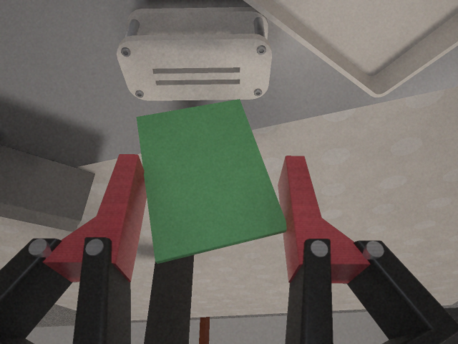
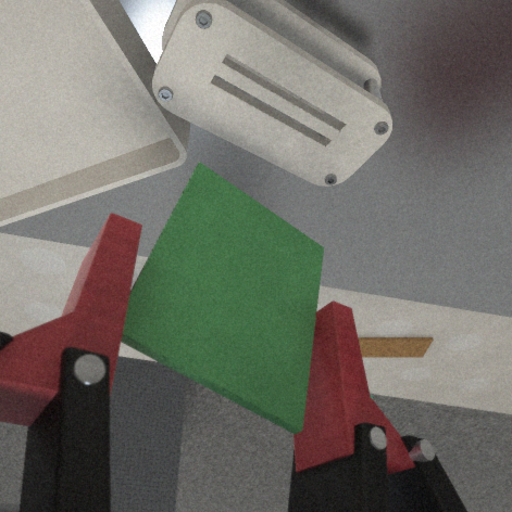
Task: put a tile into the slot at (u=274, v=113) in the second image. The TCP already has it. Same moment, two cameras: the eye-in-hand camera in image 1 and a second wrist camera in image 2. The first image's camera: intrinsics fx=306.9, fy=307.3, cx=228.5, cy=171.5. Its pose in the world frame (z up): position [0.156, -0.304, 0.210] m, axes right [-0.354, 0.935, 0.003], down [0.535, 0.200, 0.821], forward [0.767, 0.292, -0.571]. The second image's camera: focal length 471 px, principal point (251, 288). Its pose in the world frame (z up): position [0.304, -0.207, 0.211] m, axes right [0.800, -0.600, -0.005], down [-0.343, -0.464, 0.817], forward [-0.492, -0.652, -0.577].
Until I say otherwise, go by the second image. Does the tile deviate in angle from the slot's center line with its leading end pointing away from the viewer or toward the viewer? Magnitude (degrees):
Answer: Away, 11°

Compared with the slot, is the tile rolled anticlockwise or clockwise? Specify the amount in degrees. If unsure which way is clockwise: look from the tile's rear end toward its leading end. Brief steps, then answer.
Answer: Across its leading end, its midline runs from (197, 164) to (321, 249)
Matched to the slot, that would run from (196, 166) to (322, 248)
So it's rolled about 2° clockwise
Answer: Clockwise, 2°

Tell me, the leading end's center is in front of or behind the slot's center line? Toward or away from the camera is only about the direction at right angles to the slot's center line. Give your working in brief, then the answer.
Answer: The second image: leading end at (262, 209), slot at (274, 113)
The first image: leading end at (189, 109), slot at (196, 70)
Let g be the gap along the axis, d the offset away from the second image's camera, and s the offset to the right in the second image
s ≈ -4.4 mm
In the second image it looks 25.6 mm out along the axis: 0.56 g + 0.83 d + 0.02 s = 25.6
In the first image it looks 15.9 mm out along the axis: 0.61 g - 0.57 d + 0.56 s = 15.9
Solving: g = 36.2 mm, d = 6.5 mm
Answer: Behind

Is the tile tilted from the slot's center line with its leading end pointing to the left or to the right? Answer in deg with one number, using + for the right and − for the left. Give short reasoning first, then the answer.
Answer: Leading end at (262, 209)
50 mm back along its center line: (223, 342)
If it were straight, that would be at (264, 367)
The difference has a component of 38.5 px to the left
At about 4.55 px/mm, that's 38.5 / 4.55 = 8.5 mm
Its rear end leans asin(8.5 / 50) = 10° that way, so its leading end points to the right
Answer: 10
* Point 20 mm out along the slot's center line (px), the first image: (193, 97)
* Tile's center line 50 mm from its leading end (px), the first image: (216, 215)
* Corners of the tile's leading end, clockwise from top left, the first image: (136, 116), (239, 98), (239, 102), (137, 120)
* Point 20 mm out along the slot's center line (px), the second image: (275, 154)
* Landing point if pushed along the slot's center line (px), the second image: (261, 130)
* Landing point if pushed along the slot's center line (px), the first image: (194, 57)
